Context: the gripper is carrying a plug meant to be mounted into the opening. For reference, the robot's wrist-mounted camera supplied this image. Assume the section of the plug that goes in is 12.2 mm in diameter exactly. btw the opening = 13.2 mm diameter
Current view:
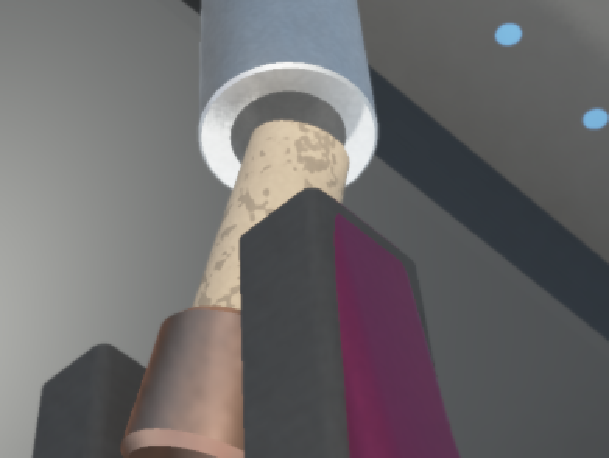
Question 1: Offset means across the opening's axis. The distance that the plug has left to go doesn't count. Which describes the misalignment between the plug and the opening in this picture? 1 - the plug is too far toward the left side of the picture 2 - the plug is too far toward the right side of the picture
2

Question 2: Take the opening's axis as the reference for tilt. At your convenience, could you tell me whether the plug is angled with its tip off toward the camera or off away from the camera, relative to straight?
Toward

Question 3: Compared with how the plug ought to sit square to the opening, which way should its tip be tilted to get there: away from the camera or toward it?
Away from the camera

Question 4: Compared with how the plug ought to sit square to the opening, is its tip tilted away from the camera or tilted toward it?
Toward it

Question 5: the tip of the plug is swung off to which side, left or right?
right

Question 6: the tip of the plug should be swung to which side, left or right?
left
